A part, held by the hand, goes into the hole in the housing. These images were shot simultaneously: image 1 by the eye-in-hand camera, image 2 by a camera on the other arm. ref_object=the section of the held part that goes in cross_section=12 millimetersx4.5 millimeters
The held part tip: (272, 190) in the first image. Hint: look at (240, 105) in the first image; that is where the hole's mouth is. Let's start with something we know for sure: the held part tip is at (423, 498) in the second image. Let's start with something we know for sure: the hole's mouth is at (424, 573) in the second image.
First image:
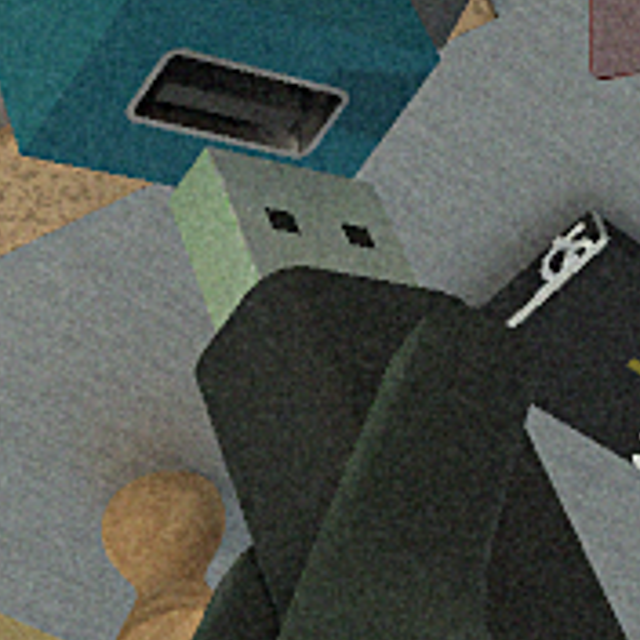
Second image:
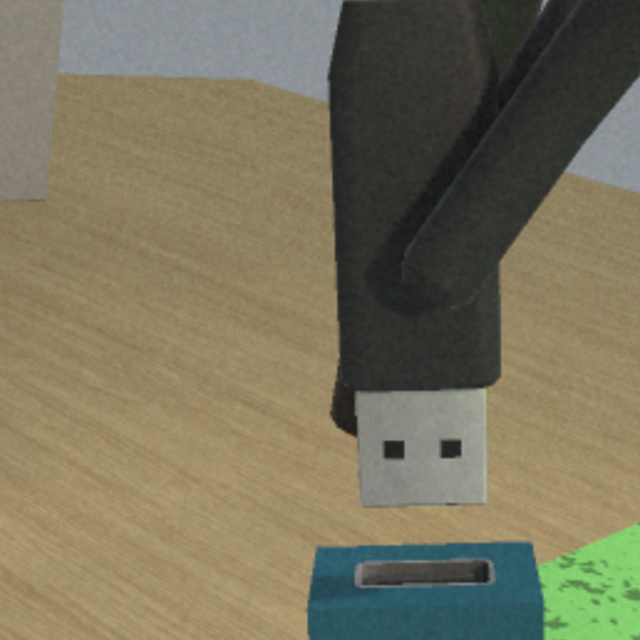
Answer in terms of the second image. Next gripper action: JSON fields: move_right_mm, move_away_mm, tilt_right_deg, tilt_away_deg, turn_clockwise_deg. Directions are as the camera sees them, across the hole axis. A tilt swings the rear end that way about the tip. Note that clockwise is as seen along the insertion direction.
{"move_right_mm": -0.1, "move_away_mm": -0.2, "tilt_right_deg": 0, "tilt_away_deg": 0, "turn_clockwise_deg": 0}
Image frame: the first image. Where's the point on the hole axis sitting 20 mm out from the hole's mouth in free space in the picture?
(338, 337)
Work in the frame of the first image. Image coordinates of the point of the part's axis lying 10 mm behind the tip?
(322, 309)
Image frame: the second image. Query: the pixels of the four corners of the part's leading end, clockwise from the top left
(361, 491), (485, 488), (487, 505), (359, 508)
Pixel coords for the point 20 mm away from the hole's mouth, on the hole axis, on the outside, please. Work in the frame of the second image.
(419, 374)
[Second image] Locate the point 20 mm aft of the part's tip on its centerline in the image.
(418, 292)
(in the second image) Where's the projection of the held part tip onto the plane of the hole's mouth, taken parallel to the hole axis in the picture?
(425, 572)
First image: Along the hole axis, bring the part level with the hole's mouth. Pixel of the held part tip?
(238, 106)
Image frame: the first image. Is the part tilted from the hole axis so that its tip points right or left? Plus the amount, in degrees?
0°
